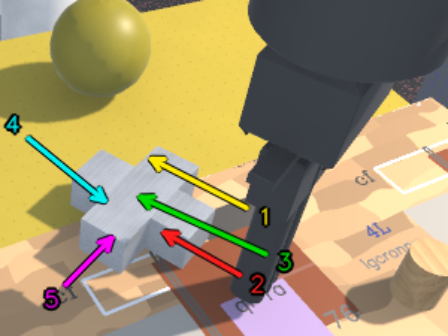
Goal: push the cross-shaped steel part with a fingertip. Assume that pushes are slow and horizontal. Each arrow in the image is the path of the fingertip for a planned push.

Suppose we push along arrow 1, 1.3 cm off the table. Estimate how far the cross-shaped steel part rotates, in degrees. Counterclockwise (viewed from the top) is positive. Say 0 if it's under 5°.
42
